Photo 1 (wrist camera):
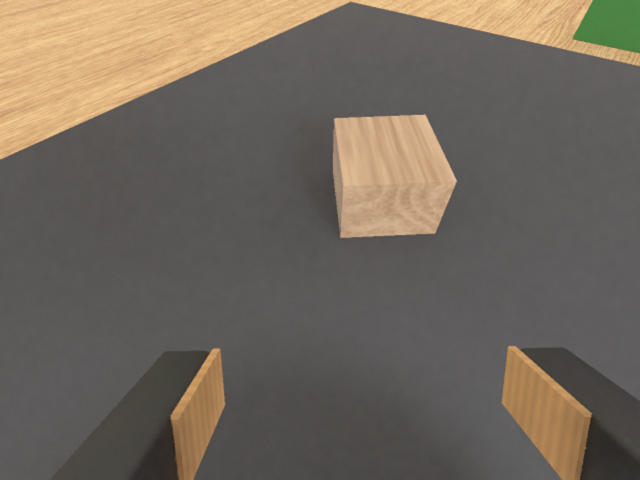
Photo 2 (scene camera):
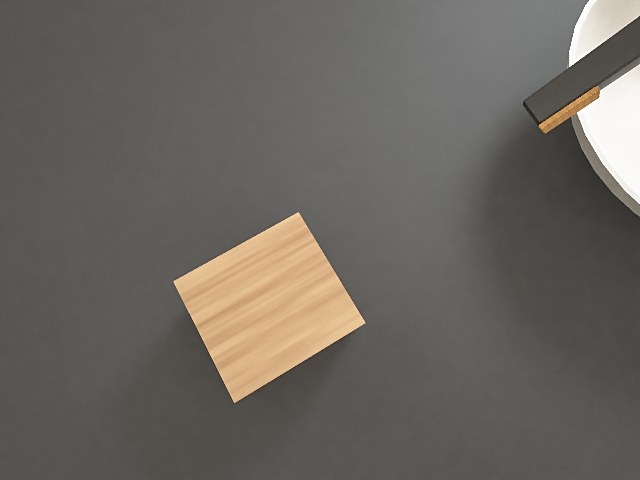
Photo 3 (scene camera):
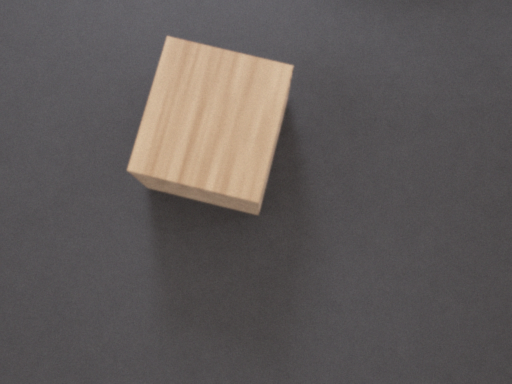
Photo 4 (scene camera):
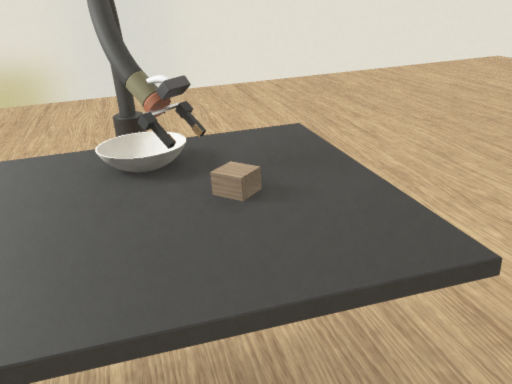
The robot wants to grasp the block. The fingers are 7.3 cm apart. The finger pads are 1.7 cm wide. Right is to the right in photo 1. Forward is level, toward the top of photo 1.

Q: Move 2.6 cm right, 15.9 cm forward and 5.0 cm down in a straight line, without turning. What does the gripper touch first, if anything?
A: The block
